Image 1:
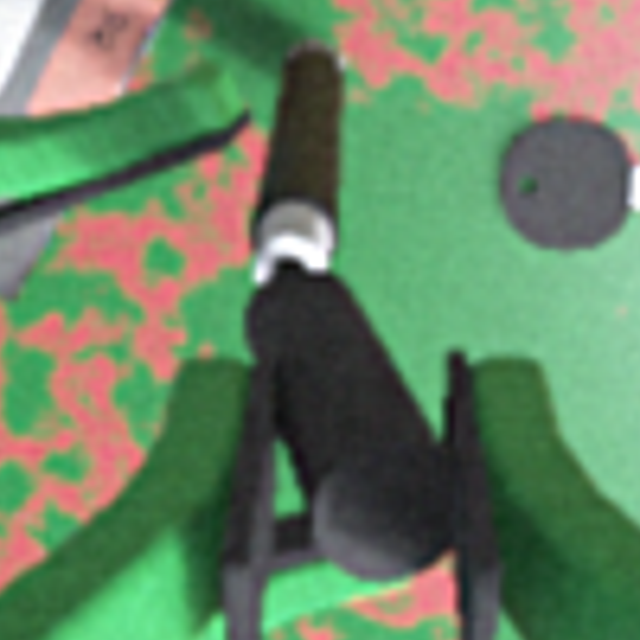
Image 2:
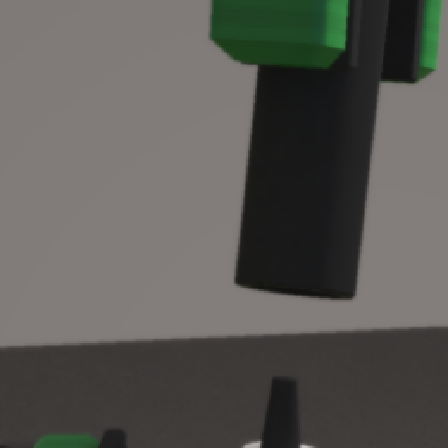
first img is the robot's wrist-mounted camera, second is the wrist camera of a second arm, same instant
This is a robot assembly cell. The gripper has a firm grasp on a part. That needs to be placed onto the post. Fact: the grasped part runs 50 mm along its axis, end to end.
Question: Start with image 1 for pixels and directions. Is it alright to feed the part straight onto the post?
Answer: No. Swing the part's back end 11 degrees left and 3 degrees away from the camera, pivoting on its leading end. Move the part 2.1 mm left and 0.7 mm away from the camera. Then guide it straight on.
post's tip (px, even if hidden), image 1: (286, 294)
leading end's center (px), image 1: (301, 320)
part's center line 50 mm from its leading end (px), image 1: (391, 512)
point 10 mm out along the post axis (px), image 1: (282, 325)
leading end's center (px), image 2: (294, 291)
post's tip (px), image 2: (285, 378)
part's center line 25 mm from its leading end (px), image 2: (319, 73)
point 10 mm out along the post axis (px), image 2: (290, 292)
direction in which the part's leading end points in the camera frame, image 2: [-0.11, 0.99, 0.05]
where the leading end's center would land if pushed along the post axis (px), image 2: (289, 375)
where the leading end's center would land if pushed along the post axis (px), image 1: (304, 290)

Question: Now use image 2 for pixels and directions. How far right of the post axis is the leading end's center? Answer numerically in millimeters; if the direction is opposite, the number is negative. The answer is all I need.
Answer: 0.5
